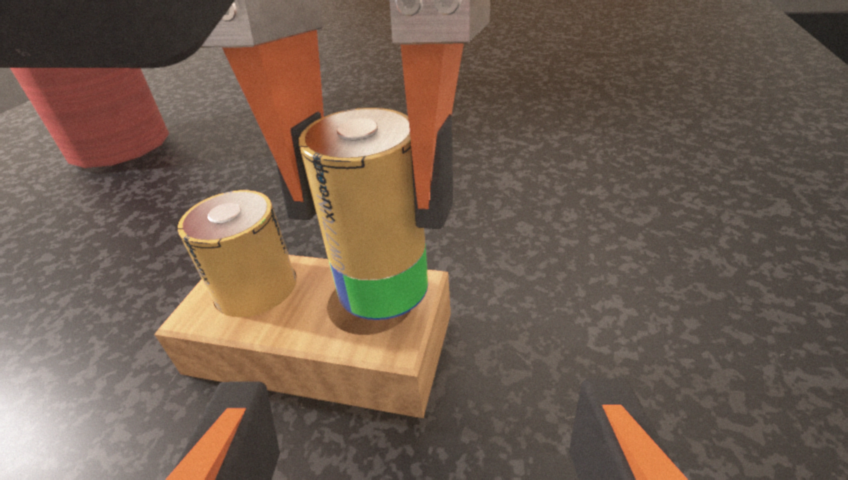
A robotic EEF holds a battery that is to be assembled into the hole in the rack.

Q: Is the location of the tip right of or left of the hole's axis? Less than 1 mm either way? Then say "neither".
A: right
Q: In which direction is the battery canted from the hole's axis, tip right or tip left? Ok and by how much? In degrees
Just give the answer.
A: 1 deg left
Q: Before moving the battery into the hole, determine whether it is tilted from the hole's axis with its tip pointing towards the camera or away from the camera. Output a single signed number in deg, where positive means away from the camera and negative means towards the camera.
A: +1
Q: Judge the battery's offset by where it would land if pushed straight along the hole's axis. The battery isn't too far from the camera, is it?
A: No, it isn't.
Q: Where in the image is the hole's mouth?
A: (370, 300)
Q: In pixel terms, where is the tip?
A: (383, 286)
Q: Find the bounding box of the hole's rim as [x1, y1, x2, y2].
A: [327, 271, 414, 335]
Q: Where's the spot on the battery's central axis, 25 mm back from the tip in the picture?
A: (374, 231)
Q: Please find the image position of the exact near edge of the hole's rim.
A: (376, 333)
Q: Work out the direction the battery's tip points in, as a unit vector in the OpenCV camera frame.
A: [0.06, 0.78, 0.63]
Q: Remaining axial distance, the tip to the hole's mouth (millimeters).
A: 11.7 mm
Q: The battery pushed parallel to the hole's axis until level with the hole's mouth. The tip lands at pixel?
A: (387, 308)
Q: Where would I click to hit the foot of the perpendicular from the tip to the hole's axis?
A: (366, 278)
